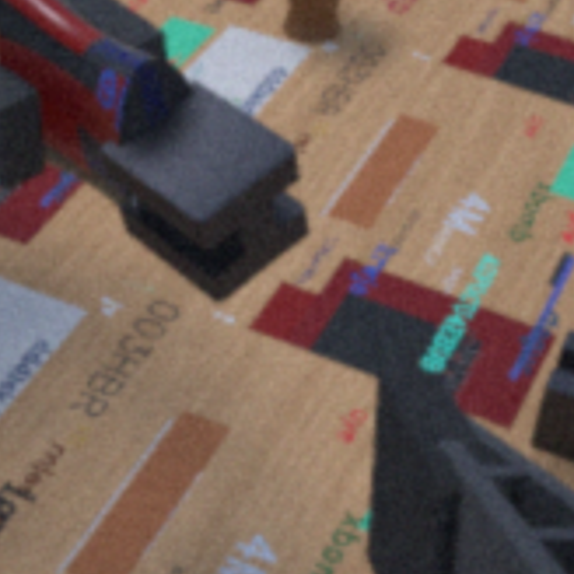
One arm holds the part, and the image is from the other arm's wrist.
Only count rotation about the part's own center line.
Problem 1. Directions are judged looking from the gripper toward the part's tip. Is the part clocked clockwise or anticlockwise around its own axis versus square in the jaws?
clockwise
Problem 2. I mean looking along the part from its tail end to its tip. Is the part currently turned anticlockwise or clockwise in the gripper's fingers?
clockwise
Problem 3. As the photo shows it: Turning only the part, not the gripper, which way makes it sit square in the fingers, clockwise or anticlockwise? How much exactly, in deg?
clockwise, 13°
